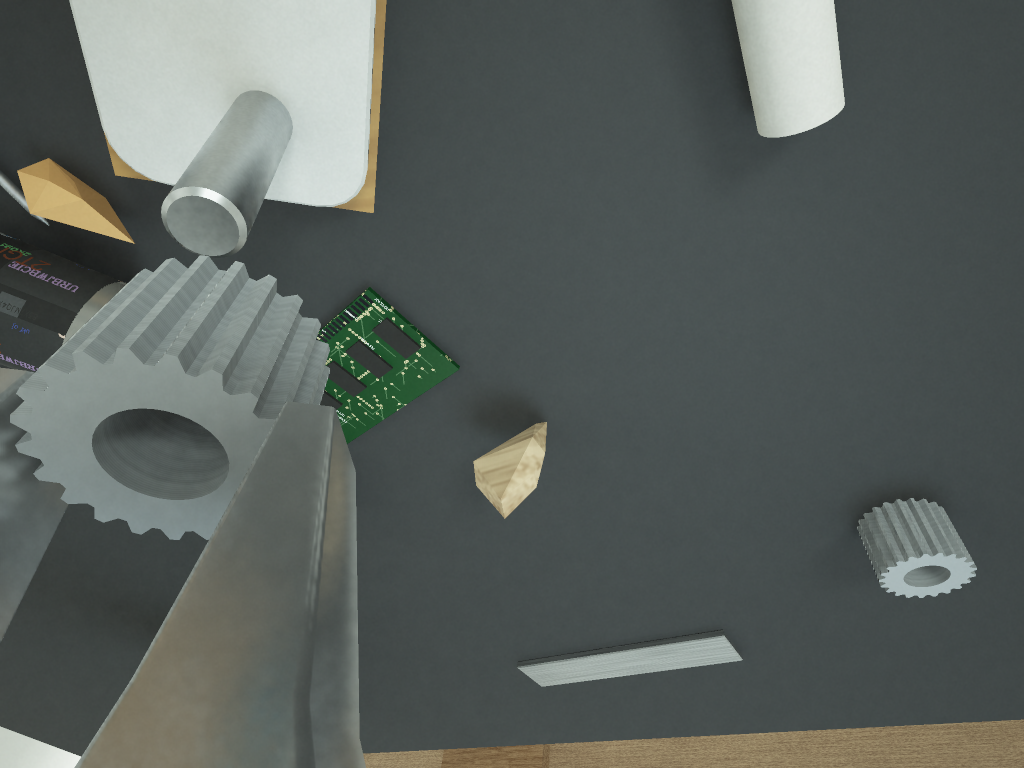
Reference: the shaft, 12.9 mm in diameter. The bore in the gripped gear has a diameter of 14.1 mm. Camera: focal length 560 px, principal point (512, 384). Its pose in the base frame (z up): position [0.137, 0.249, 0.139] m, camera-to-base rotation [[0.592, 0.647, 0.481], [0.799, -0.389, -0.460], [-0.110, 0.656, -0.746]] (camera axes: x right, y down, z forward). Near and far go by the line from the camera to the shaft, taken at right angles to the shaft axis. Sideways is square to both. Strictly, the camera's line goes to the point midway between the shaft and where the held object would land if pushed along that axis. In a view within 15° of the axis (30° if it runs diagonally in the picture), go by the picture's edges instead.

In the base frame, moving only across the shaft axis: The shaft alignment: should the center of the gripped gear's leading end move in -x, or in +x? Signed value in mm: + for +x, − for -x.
-10

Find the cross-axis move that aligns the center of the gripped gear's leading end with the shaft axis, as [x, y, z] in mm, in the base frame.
[-9.8, -0.6, 1.9]

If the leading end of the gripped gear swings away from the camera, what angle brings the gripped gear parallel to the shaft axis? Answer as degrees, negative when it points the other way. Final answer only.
-5

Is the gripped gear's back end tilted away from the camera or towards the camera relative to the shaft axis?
towards

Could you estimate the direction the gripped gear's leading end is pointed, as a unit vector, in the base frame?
[-0.04, -0.21, -0.98]

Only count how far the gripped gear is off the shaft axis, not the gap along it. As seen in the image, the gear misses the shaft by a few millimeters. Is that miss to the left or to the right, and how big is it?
To the right, 10 mm

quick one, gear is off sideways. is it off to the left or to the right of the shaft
to the right

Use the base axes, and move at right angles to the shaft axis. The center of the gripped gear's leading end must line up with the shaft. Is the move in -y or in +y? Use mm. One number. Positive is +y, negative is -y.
-1

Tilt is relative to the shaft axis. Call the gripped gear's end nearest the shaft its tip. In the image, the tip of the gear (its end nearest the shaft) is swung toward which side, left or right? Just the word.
right

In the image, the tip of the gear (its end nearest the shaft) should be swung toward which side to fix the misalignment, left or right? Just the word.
left

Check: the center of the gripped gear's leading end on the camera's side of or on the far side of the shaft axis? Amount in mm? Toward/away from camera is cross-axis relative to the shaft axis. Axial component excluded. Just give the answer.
2 mm to the far side

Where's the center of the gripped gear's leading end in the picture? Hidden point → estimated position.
(226, 350)

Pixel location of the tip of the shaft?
(203, 227)

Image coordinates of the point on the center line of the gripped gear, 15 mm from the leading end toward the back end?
(187, 415)

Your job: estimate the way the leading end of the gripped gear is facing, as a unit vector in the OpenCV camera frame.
[-0.09, -0.59, 0.80]

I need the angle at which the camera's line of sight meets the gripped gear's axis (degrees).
38

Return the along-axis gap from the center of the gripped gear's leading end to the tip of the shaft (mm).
23

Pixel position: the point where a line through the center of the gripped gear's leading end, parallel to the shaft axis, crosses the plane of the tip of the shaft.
(259, 264)

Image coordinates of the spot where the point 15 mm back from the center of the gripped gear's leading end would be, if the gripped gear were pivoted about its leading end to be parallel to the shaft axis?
(197, 427)
